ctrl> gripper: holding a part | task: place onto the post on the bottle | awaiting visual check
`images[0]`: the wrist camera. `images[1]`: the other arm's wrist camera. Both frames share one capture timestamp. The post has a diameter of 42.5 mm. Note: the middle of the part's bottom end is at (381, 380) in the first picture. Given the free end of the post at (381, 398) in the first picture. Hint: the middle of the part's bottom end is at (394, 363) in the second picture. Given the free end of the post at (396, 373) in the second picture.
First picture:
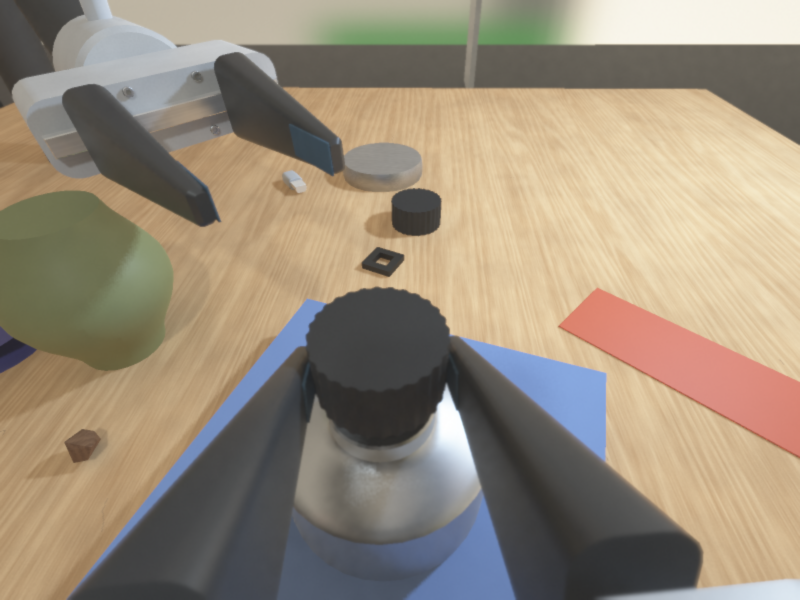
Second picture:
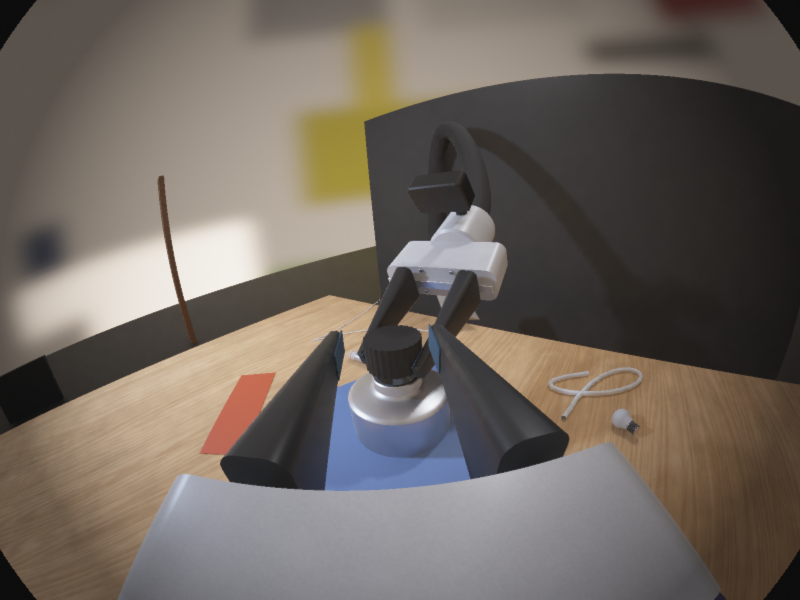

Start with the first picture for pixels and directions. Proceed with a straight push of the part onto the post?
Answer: No. Shift the part 0.8 mm toward the camera. Then slide it straight on.
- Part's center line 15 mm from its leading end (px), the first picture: (379, 353)
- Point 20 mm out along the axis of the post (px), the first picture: (379, 364)
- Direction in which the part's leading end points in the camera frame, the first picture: [0.01, 0.75, 0.66]
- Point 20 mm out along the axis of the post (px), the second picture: (394, 353)
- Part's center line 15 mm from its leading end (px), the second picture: (393, 348)
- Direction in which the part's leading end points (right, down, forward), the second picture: [0.09, 0.95, 0.31]
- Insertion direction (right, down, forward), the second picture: [0.09, 0.95, 0.32]
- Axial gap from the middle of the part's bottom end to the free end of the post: 10.1 mm
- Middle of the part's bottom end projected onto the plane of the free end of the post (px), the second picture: (395, 373)
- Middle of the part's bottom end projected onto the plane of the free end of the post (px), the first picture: (382, 396)
